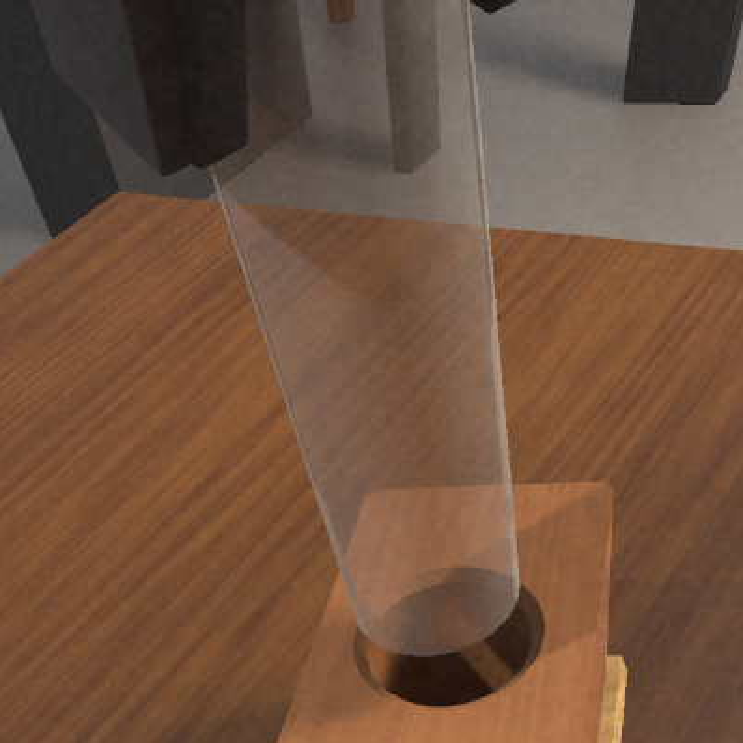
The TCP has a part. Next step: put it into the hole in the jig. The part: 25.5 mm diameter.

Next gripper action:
It's lined up and straight, so push it straight in.
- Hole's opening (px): [445, 633]
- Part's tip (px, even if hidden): [435, 597]
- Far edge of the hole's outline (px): [434, 577]
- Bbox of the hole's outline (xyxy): [365, 575, 531, 699]
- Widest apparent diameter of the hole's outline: 168 px
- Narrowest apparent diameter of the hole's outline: 121 px
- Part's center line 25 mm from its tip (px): [408, 467]
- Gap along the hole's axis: 9.3 mm
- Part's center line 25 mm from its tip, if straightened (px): [409, 466]
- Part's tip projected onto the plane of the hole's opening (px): [442, 636]
